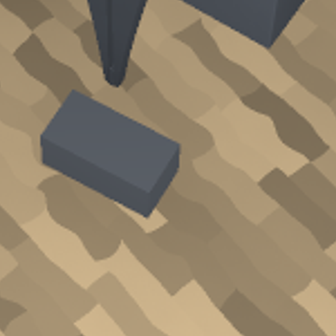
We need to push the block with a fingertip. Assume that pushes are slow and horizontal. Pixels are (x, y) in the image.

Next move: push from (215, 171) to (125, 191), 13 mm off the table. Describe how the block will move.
It slides, and turns clockwise by about 25° (seen from above).
